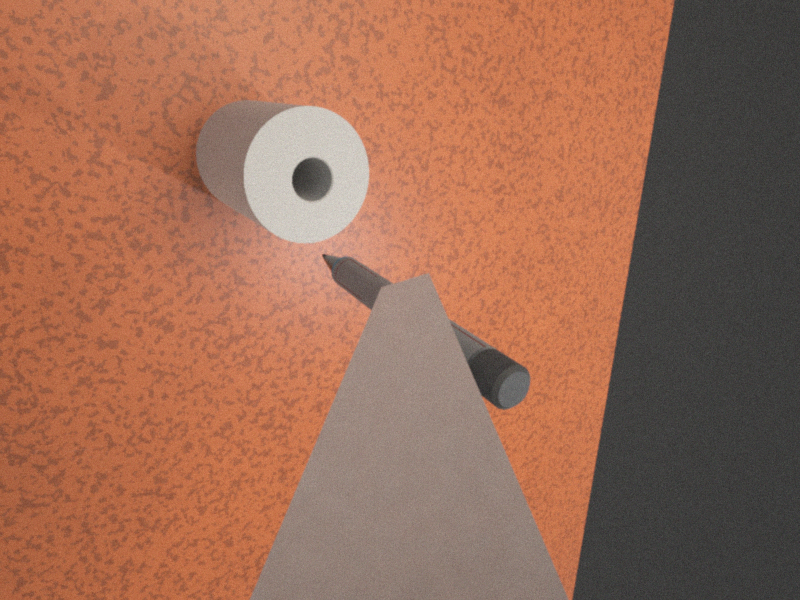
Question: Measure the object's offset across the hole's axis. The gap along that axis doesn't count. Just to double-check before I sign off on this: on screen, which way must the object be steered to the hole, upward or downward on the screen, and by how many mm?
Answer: Upward, 24 mm
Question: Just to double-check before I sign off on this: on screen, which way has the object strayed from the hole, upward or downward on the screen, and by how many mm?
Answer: Downward, 24 mm
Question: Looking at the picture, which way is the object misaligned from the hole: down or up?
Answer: Down
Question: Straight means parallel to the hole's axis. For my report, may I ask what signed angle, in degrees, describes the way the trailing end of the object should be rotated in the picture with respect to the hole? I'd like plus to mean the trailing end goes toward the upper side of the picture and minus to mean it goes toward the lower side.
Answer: +1.7°
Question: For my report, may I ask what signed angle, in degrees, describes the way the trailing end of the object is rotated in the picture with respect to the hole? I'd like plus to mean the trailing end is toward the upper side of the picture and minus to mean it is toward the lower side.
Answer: -1.7°
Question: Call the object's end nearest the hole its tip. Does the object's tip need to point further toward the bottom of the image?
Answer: Yes
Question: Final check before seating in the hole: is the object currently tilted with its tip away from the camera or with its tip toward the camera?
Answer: It is tilted with its tip 3.5° away from the camera.
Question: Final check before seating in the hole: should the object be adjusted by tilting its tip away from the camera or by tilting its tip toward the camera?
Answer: It should be adjusted by tilting its tip 3.5° toward the camera.
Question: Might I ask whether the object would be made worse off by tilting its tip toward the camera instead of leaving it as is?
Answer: No
